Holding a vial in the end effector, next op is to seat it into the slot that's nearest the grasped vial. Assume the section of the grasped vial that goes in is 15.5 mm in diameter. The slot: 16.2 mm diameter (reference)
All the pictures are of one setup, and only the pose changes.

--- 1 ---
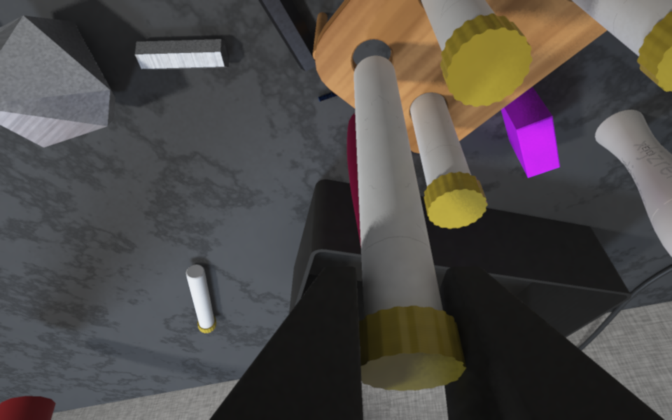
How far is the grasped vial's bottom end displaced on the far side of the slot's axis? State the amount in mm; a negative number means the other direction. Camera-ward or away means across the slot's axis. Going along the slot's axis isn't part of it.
0
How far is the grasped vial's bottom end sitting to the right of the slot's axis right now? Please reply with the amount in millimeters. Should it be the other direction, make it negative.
0
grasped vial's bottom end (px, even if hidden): [374, 74]
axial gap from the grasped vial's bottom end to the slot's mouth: 12 mm

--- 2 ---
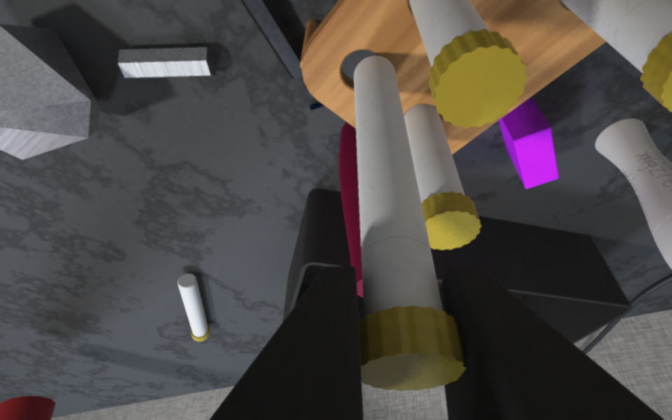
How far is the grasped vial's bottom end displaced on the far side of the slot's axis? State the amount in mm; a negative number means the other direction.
1
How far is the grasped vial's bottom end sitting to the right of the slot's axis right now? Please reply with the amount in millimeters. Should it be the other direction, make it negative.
4
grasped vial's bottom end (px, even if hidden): [374, 74]
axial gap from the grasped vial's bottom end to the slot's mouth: 2 mm
